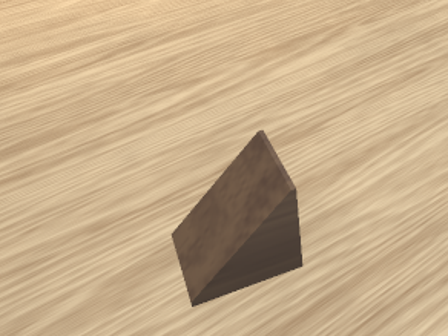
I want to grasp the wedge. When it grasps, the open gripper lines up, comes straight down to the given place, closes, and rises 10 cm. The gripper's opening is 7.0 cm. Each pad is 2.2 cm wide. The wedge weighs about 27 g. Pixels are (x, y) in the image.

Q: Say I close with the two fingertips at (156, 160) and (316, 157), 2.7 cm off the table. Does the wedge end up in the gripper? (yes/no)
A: no
